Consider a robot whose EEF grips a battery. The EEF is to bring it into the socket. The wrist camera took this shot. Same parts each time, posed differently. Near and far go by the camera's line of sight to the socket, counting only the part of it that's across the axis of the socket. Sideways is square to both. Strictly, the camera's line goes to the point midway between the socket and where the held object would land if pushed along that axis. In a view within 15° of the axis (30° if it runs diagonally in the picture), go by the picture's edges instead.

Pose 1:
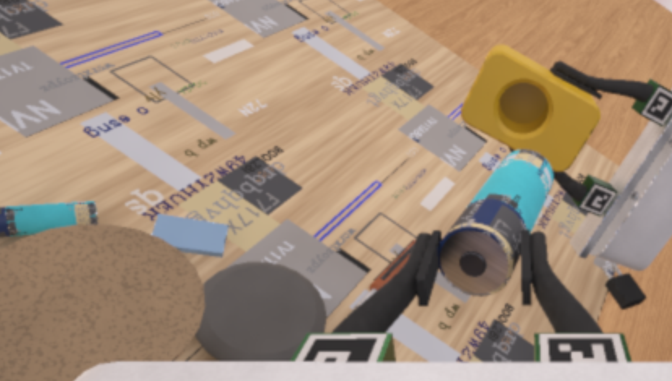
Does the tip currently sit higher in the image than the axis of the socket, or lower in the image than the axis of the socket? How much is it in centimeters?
1.40 cm lower
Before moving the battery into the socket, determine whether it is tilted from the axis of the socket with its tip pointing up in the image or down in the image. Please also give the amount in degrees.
1.2° up
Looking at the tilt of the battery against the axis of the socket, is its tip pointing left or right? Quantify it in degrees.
11.7° right
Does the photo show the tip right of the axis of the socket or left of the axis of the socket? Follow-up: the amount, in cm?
0.12 cm right
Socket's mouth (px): (523, 109)

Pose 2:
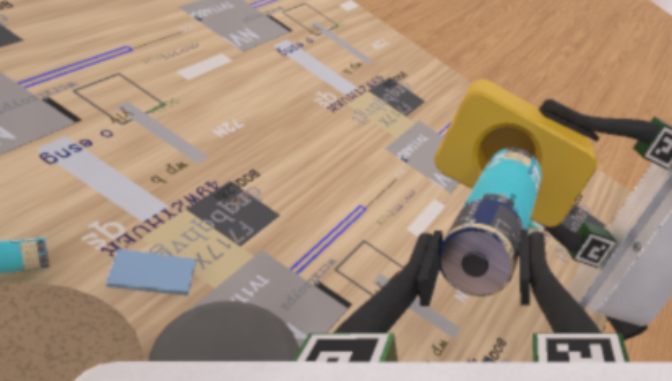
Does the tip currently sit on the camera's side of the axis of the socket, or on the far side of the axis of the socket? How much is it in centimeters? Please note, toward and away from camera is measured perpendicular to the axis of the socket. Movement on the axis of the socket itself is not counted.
0.43 cm to the far side
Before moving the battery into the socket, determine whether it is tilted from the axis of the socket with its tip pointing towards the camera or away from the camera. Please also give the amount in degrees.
2.0° towards
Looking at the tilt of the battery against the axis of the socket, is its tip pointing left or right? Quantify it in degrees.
7.4° right
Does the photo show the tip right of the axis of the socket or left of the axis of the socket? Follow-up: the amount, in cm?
0.30 cm right
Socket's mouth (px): (506, 157)

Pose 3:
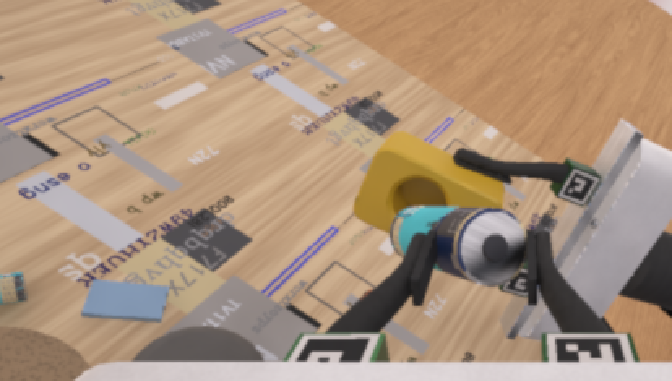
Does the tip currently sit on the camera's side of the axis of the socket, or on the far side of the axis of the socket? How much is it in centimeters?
0.02 cm to the far side
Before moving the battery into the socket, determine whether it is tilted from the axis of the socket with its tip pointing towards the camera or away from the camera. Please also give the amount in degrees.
30.6° away
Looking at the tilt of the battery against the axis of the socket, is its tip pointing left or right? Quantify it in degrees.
16.2° left
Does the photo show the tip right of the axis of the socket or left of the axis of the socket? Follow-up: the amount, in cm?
0.36 cm right
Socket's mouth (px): (418, 206)

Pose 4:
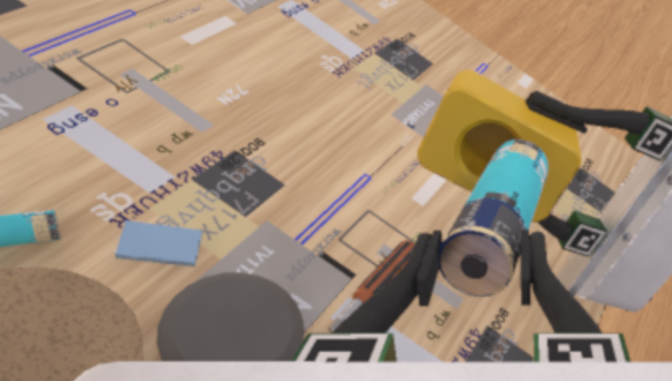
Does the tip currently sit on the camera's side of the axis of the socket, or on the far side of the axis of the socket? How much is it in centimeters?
0.06 cm to the far side
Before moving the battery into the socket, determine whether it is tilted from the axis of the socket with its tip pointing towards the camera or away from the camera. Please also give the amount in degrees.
1.5° towards
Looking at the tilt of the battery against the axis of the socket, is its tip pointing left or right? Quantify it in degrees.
7.5° right
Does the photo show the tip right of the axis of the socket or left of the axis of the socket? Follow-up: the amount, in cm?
1.22 cm right
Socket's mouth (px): (489, 153)
